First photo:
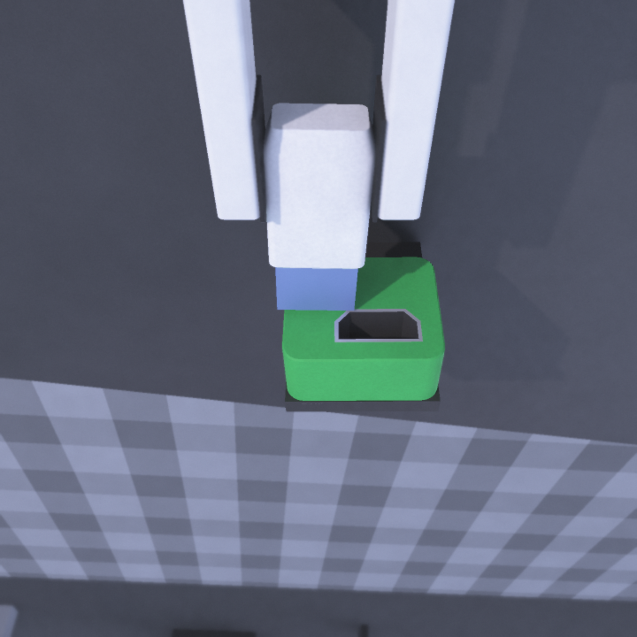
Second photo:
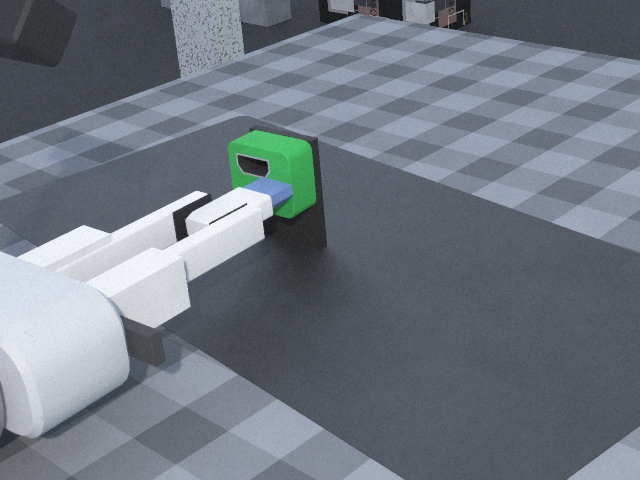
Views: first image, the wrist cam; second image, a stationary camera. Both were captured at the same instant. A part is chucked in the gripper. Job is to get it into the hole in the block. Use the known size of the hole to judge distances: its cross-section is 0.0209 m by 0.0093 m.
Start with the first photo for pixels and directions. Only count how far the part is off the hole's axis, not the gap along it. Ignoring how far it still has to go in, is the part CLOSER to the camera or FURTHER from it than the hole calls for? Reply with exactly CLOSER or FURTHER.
FURTHER

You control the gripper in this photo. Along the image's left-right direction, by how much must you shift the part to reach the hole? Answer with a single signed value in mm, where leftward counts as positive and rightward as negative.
-16.7 mm

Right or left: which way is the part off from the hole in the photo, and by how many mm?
Left, 16.7 mm

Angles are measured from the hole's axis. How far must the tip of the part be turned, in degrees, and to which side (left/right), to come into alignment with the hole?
3 degrees, right
